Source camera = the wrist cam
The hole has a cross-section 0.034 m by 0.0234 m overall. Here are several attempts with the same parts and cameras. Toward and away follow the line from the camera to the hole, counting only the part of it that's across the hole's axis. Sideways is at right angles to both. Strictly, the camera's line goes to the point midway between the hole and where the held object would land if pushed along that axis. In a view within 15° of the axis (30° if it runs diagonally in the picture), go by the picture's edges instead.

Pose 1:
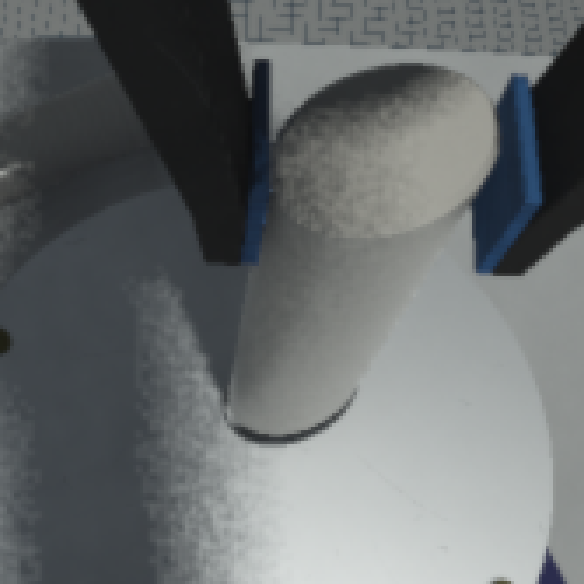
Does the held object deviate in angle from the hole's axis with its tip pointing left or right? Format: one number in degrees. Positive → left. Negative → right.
0

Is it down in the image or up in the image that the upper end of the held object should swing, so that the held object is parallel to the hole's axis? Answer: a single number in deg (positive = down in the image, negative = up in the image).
0

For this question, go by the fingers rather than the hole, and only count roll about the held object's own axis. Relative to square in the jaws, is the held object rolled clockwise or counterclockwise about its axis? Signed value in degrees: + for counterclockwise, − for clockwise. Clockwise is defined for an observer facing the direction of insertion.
29

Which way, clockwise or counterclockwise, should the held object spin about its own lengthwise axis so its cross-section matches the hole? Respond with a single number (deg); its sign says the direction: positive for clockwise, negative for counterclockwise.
0
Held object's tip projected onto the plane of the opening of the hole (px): (291, 389)

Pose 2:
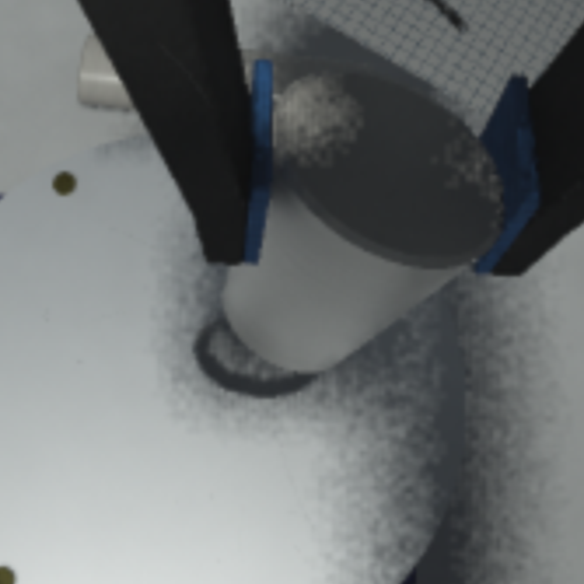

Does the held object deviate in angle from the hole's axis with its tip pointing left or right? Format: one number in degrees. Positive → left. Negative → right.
3

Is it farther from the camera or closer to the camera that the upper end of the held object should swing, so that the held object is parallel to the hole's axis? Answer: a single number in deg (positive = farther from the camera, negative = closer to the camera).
8

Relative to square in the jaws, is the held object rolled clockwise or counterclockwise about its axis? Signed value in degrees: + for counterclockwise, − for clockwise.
-32

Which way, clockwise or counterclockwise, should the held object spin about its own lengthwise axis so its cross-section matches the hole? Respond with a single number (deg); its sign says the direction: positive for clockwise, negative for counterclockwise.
-28
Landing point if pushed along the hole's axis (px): (276, 352)

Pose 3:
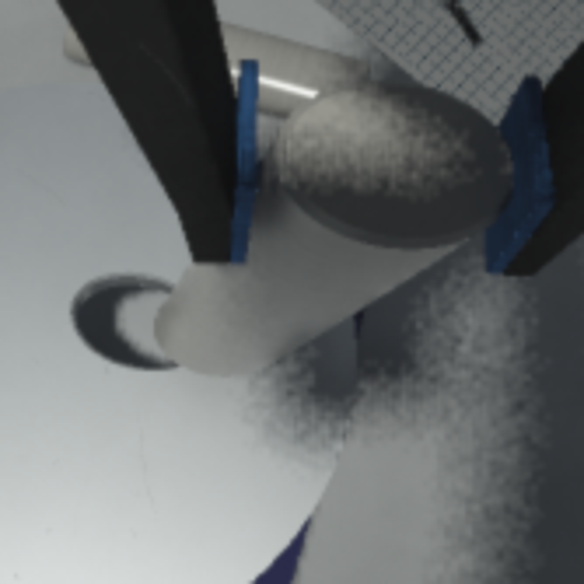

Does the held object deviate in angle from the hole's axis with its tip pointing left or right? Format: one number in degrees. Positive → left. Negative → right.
9

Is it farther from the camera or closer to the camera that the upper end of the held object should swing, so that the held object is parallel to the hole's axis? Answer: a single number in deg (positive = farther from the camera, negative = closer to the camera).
7

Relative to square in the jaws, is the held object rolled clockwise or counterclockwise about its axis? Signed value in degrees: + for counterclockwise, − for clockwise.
4

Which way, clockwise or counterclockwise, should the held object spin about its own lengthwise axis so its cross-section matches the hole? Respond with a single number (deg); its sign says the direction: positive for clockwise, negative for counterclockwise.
18
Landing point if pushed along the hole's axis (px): (221, 344)

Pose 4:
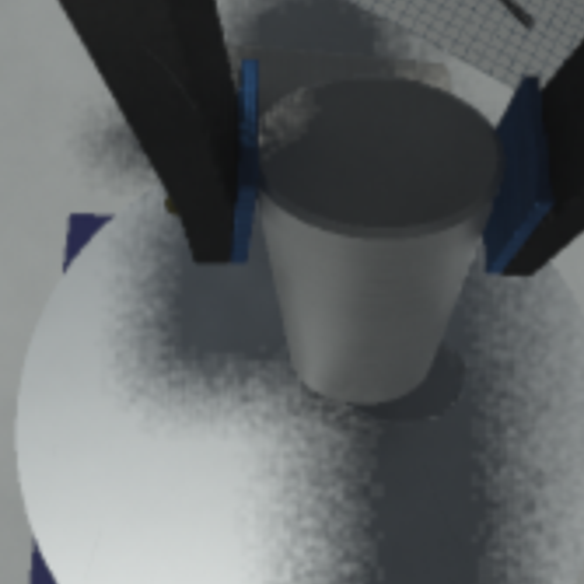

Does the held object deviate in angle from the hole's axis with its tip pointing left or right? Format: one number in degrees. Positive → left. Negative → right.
-8

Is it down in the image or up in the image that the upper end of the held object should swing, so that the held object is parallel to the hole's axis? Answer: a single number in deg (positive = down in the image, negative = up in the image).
-3

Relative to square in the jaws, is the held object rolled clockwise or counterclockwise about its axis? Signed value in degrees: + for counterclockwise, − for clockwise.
-4

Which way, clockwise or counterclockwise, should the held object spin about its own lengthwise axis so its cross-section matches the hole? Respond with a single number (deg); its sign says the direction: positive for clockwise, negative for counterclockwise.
-3
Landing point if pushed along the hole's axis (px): (352, 371)

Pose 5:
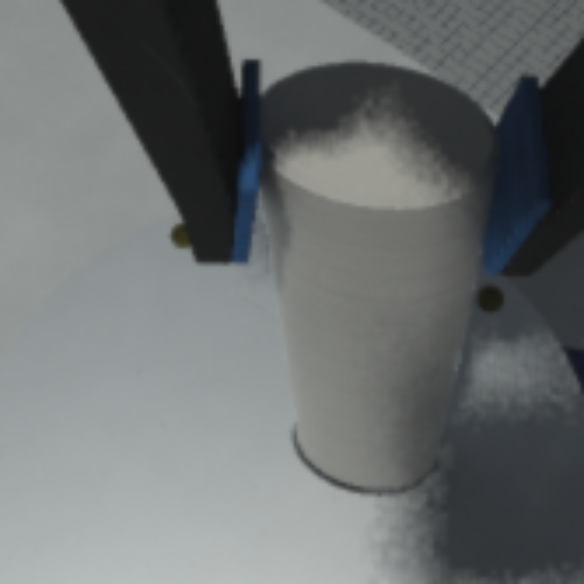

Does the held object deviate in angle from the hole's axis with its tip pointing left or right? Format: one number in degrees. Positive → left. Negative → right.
0

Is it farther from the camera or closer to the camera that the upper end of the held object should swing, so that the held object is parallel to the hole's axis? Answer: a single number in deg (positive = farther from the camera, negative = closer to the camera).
0

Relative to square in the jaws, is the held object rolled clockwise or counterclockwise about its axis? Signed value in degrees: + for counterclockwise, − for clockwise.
-15

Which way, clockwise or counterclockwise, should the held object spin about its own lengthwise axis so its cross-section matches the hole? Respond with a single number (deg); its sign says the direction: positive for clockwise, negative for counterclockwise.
0
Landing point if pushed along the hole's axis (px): (367, 442)

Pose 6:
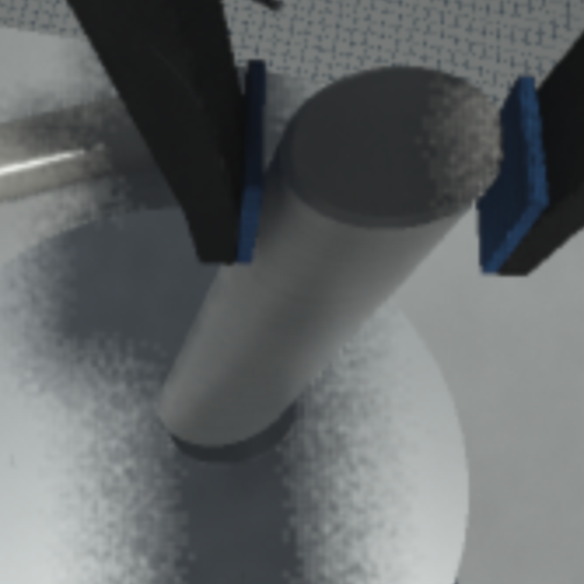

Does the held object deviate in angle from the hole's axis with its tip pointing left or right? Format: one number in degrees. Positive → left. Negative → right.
9

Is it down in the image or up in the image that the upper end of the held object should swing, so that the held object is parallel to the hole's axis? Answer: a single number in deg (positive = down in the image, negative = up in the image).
2

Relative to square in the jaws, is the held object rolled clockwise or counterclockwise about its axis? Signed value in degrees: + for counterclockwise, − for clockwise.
26

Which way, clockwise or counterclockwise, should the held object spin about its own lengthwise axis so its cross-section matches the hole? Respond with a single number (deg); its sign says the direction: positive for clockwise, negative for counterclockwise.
7
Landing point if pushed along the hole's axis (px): (222, 420)

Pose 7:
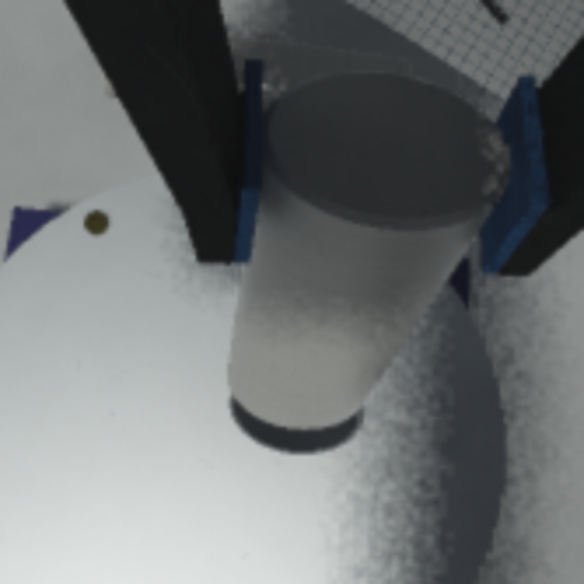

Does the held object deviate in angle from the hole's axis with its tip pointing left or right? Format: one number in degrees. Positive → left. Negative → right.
0

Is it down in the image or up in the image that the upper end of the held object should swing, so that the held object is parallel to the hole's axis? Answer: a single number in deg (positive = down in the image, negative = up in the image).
5

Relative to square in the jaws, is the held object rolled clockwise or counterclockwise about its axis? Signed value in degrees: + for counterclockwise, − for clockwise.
-6

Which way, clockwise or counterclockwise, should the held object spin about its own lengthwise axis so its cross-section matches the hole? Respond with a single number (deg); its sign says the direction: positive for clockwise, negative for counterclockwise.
-2
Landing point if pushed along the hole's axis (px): (287, 398)

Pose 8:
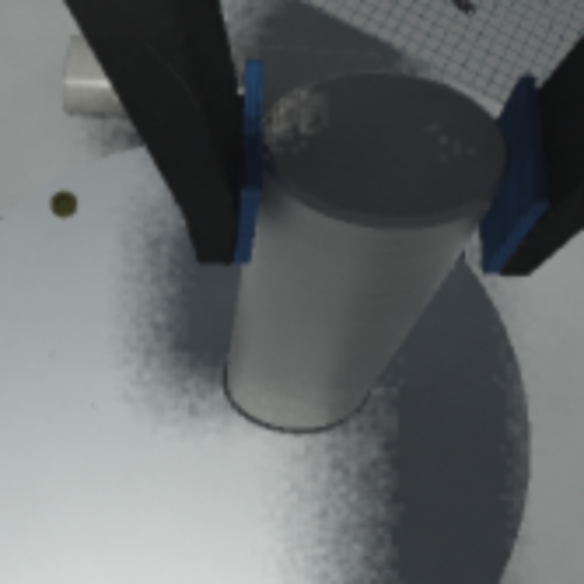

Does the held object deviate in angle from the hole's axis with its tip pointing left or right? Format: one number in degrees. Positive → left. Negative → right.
0

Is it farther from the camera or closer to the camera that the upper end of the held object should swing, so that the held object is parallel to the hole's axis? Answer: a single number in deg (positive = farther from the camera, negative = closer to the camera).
0

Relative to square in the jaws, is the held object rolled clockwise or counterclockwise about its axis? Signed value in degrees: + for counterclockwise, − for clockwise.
0

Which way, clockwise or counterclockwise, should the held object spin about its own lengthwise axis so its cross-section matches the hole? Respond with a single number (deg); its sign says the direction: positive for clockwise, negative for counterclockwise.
0
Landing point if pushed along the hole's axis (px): (297, 382)
